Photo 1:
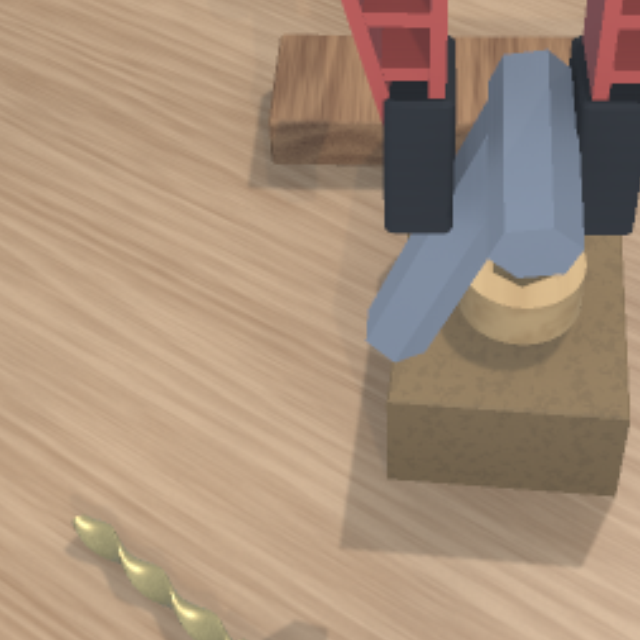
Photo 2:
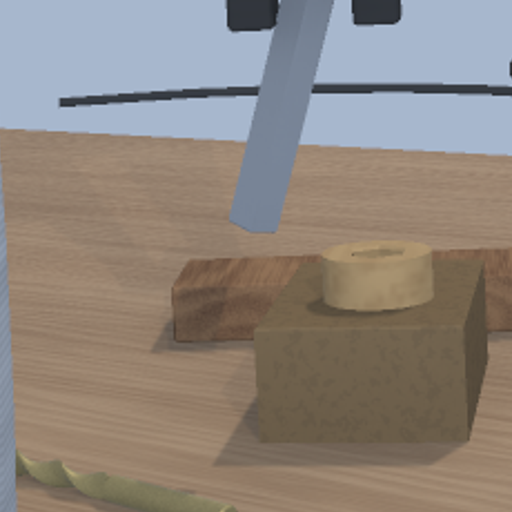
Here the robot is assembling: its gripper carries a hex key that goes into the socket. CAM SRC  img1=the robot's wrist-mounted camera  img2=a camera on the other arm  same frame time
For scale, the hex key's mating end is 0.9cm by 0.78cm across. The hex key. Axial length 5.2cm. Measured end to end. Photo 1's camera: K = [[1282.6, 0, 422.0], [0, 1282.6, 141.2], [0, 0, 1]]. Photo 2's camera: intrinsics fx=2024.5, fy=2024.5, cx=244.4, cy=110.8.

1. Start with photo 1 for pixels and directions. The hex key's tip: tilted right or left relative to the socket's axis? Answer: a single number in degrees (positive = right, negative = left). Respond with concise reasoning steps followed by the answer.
Tip at (395, 332)
50 mm back along its center line: (540, 98)
If it were straight, that would be at (393, 14)
The difference has a component of 151.2 px right
At about 9.99 px/mm, that's 151.2 / 9.99 = 15.1 mm
Its back end leans asin(15.1 / 50) = 18° that way, so its tip points left
Final answer: -18
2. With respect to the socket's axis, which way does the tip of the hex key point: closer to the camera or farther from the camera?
Farther
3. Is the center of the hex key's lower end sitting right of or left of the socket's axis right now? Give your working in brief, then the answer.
Tip at (395, 332), socket at (522, 259)
Gap along the axis ≈ 9.8 mm
Pushed straight in, it lands at (395, 380)
Its miss has a component of 121.1 px left
Scale that way ≈ 7.18 px/mm
Offset = 121.1 / 7.18 = 16.9 mm
Final answer: Left
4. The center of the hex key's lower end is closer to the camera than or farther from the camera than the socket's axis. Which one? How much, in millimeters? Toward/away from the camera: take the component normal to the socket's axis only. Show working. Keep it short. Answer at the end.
Photo 1: tip at (395, 332), socket at (522, 259)
Photo 2: tip at (253, 223), socket at (376, 251)
Let g be the gap along the axis, d the offset away from photo 1's camera, and s the offset to the right in photo 1
s ≈ -16.9 mm
In photo 1 it looks -10.8 mm out along the axis: 0.69 g + 0.72 d + 0.05 s = -10.8
In photo 2 it looks 5.3 mm out along the axis: 0.98 g + 0.2 d - 0.02 s = 5.3
Solving: g = 9.8 mm, d = -23.2 mm
Final answer: 23.2 mm closer
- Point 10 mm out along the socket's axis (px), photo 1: (527, 210)
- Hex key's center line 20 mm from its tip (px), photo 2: (281, 107)
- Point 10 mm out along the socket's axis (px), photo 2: (373, 193)
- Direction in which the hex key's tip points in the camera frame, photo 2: [-0.22, 0.92, 0.34]
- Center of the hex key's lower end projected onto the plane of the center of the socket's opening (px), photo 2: (257, 284)
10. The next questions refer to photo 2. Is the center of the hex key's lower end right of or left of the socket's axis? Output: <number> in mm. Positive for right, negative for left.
-19.8
